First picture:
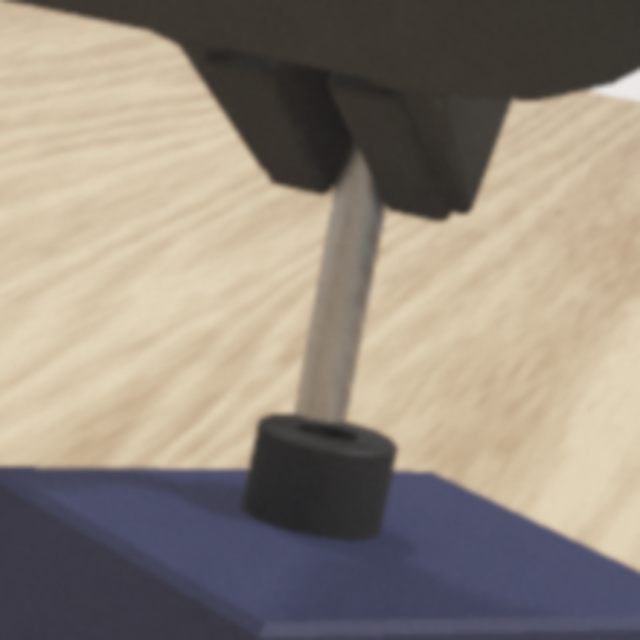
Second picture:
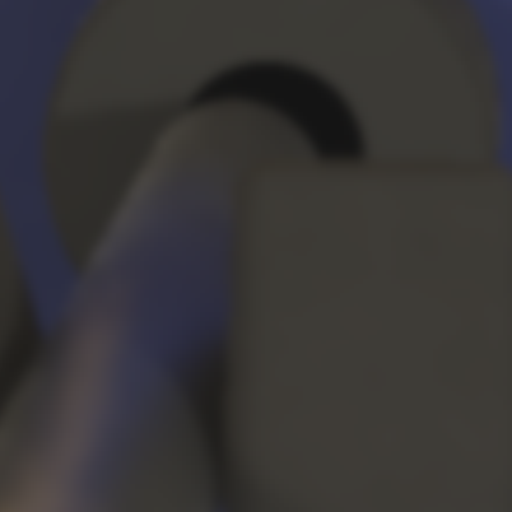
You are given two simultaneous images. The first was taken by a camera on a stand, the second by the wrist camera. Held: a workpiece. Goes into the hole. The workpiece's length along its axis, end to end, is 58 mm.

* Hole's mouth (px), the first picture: [328, 431]
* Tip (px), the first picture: [320, 414]
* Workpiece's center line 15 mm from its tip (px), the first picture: [345, 277]
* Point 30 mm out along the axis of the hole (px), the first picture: [384, 155]
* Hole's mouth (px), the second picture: [268, 158]
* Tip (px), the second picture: [234, 189]
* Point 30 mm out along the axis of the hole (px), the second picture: [203, 356]
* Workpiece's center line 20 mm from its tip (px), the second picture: [176, 319]
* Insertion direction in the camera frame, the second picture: [0.09, 0.02, 1.00]
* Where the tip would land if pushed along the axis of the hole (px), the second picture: [238, 179]
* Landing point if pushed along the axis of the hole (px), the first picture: [317, 430]

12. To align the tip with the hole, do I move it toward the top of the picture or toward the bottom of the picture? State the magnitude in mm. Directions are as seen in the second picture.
Up, 0.7 mm

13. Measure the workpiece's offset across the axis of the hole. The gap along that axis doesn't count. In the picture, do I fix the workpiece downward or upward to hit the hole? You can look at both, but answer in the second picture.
Fix it upward in the picture.

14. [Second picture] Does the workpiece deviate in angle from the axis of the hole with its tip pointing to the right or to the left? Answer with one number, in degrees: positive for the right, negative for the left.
1

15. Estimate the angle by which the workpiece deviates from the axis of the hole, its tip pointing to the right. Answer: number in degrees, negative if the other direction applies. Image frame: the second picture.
1
